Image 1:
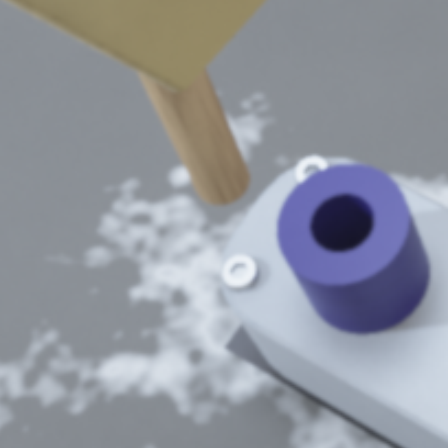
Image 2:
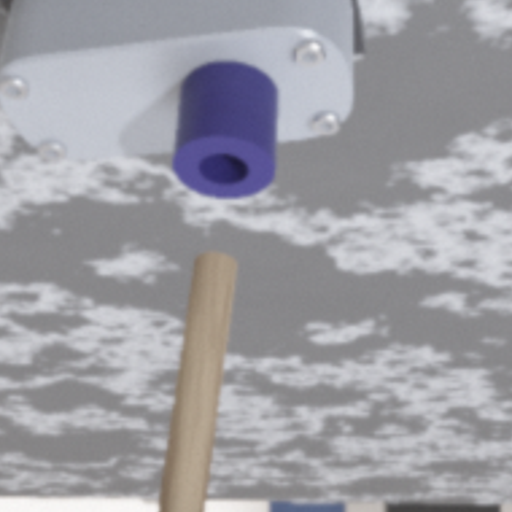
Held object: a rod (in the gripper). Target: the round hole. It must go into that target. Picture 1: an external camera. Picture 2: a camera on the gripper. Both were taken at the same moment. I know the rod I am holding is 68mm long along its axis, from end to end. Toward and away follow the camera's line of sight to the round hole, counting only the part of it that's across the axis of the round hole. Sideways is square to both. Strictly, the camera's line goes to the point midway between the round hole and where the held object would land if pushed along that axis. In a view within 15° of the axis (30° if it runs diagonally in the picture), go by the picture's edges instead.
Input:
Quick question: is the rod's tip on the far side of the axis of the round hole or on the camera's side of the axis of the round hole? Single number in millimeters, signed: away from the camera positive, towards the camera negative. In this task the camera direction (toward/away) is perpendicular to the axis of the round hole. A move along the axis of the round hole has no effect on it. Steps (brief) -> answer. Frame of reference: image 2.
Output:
Image 2: leading end at (215, 262), round hole at (223, 169)
Image 1: leading end at (222, 180), round hole at (342, 222)
Let g be the gap along the axis, d the offset away from image 2's camera, and s the offset to the right in image 2
s ≈ 0.0 mm
In image 2 it looks 13.8 mm out along the axis: 0.8 g + 0.6 d = 13.8
In image 1 it looks -10.1 mm across the axis (right is positive): 0.96 d - 0.27 s = -10.1
Solving: g = 25.1 mm, d = -10.5 mm
Answer: -10.5
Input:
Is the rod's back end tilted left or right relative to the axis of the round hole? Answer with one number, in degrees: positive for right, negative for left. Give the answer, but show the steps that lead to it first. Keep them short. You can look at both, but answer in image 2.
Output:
Leading end at (215, 262)
30 mm back along its center line: (189, 454)
If it were straight, that would be at (200, 452)
The difference has a component of 11.1 px left
At about 7.41 px/mm, that's 11.1 / 7.41 = 1.5 mm
Its back end leans asin(1.5 / 30) = 3° that way, so its leading end points right
Answer: -3
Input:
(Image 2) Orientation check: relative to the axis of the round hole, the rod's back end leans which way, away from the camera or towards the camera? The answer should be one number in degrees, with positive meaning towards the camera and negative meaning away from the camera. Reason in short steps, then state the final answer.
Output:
If it were straight, the rod would be seen about 58° from end-on
It's seen about 61° from end-on
Its back end leans 61 - 58 = 3° away from the camera, so its leading end points towards the camera
Answer: -3
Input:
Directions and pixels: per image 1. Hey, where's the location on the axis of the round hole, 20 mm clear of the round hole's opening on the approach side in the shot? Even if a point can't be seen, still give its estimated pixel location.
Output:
(305, 145)
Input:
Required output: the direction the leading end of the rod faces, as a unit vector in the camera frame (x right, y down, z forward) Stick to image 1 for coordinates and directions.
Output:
[0.08, 0.42, 0.91]
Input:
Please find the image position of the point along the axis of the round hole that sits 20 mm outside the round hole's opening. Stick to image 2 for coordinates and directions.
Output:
(215, 270)
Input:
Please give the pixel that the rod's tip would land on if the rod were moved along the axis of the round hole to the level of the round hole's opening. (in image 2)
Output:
(226, 129)
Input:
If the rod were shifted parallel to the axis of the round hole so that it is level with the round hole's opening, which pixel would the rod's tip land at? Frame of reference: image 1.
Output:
(278, 274)
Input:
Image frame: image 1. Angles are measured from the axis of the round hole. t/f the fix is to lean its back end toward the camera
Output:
false
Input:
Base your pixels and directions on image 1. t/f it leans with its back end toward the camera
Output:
true
